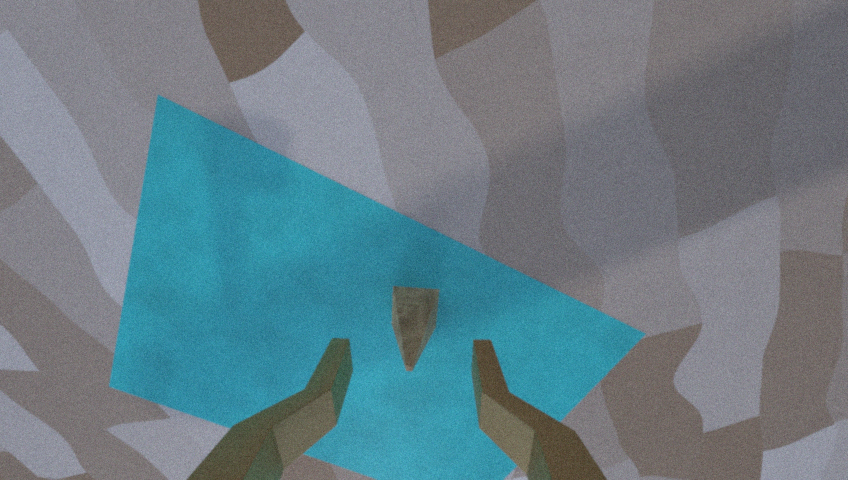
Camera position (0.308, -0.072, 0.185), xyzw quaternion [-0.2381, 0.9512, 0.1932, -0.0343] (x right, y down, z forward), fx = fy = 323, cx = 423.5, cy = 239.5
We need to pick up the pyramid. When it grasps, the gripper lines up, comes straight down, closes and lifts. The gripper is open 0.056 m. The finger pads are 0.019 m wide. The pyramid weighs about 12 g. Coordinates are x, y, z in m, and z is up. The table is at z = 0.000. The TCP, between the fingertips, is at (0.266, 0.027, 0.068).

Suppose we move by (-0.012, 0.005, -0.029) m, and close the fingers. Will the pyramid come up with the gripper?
Yes.
